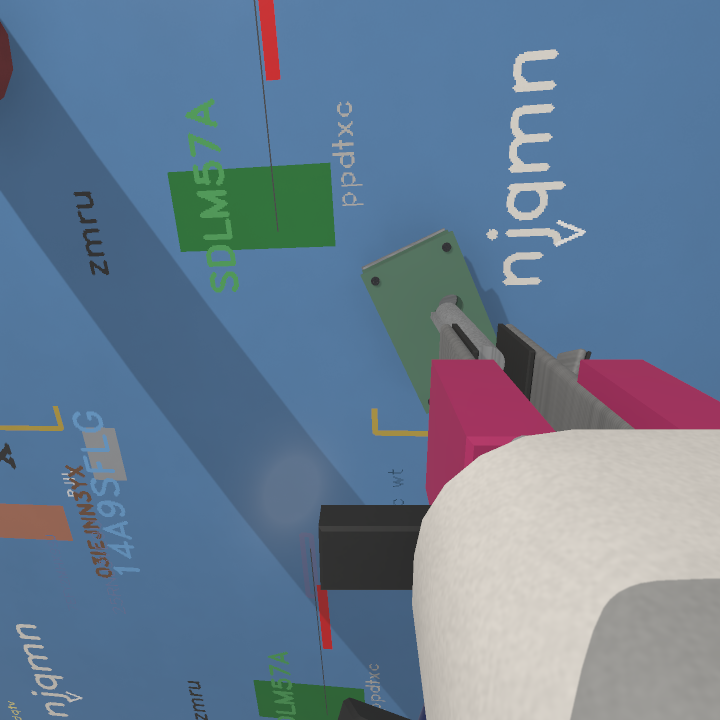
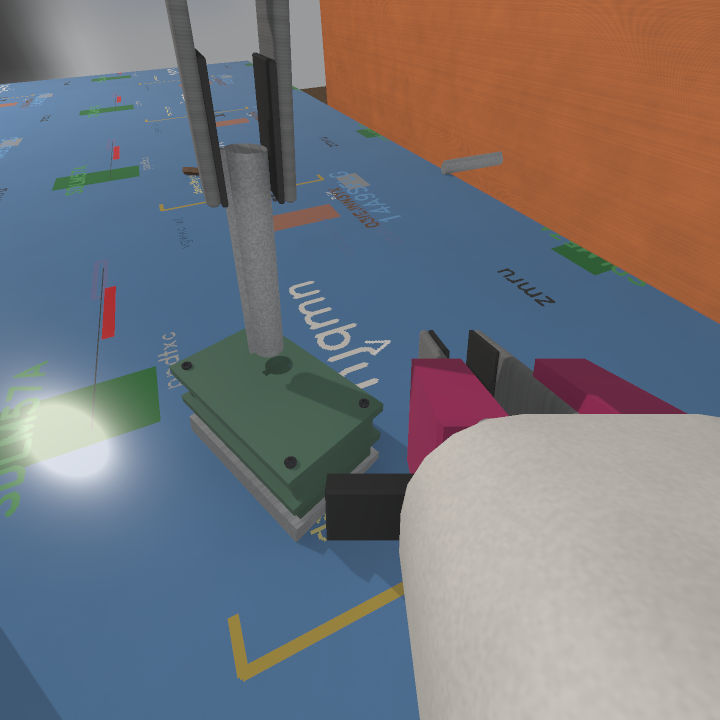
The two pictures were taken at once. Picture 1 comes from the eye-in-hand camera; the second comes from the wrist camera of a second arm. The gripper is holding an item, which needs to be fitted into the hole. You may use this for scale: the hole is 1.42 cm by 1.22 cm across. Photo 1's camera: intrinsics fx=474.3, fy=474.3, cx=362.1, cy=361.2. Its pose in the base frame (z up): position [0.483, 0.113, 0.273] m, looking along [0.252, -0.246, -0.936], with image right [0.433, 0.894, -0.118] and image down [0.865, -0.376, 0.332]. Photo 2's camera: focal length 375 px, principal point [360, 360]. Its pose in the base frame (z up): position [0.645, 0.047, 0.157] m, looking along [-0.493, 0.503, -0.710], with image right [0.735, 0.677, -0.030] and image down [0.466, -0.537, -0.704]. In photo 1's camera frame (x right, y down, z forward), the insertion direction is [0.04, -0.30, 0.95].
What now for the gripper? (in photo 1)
Tilt the item's back end 2° to the left, pivoting on its tip. Turn it 26° anticlockwise, as seen from its back end. Shift the item 3.2 mm to the right and 1.6 mm toward the top of the picture. Then push it straight in.
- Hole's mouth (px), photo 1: [451, 306]
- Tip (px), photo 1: [447, 315]
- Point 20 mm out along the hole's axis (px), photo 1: [457, 315]
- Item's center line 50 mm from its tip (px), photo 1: [470, 344]
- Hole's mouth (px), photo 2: [279, 364]
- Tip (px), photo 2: [268, 347]
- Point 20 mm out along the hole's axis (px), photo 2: [273, 328]
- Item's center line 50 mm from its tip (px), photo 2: [255, 229]
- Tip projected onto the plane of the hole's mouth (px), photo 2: [272, 369]
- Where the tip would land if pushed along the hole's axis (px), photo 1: [444, 310]
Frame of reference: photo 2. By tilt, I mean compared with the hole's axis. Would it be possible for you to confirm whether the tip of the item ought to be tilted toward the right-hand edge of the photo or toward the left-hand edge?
It ought to be tilted toward the right-hand edge.
